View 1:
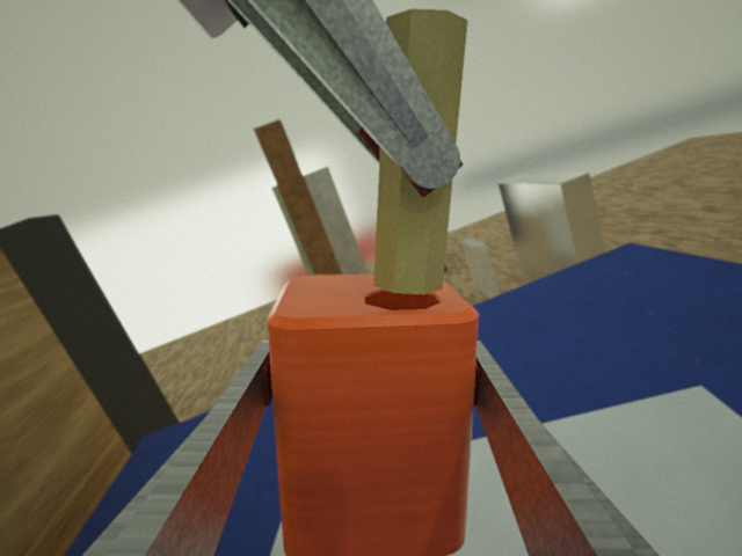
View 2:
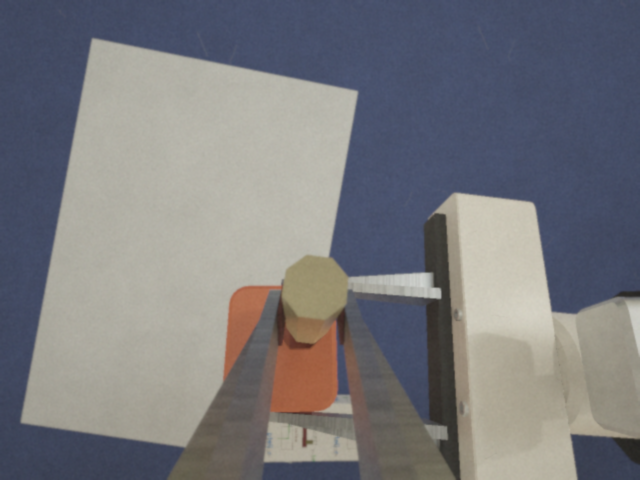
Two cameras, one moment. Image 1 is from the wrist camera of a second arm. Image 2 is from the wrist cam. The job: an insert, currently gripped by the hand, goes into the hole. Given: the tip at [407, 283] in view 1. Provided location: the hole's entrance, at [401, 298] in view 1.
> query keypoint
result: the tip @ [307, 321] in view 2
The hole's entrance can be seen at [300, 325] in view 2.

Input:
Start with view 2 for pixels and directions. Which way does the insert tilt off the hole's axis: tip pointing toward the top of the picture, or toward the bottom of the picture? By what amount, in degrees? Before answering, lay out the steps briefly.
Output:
Tip at [307, 321]
30 mm back along its center line: [311, 303]
If it were straight, that would be at [306, 309]
The difference has a component of 5.2 px toward the top of the picture
At about 3.72 px/mm, that's 5.2 / 3.72 = 1.4 mm
Its tail end leans asin(1.4 / 30) = 3° that way, so its tip points toward the bottom of the picture
=> Down, 3°
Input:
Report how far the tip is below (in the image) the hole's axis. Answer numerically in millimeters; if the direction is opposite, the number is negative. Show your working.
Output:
Tip at [307, 321], hole at [300, 325]
Gap along the axis ≈ 3.9 mm
Pushed straight in, it lands at [307, 323]
Its miss has a component of 2.2 px toward the top of the picture
Scale that way ≈ 2.83 px/mm
Offset = 2.2 / 2.83 = 0.8 mm
=> -0.8
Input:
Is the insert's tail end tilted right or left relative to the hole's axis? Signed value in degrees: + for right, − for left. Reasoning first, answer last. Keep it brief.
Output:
Tip at [307, 321]
30 mm back along its center line: [311, 303]
If it were straight, that would be at [306, 309]
The difference has a component of 4.9 px right
At about 3.7 px/mm, that's 4.9 / 3.7 = 1.3 mm
Its tail end leans asin(1.3 / 30) = 2° that way, so its tip points left
=> +2
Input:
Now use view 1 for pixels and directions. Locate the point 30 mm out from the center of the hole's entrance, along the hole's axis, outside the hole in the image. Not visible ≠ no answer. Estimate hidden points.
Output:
[403, 156]
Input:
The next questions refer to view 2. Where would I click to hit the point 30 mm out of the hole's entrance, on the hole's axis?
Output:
[297, 313]
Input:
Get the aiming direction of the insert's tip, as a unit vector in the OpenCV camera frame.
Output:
[-0.07, 0.38, 0.92]
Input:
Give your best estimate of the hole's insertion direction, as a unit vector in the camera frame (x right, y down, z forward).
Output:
[-0.02, 0.34, 0.94]
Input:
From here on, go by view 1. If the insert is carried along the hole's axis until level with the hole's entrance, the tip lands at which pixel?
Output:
[407, 301]
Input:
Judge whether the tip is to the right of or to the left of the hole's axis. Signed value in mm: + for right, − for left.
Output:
+1.2
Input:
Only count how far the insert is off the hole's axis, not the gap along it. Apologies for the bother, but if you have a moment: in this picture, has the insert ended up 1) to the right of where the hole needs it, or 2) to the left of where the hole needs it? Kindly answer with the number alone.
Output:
1
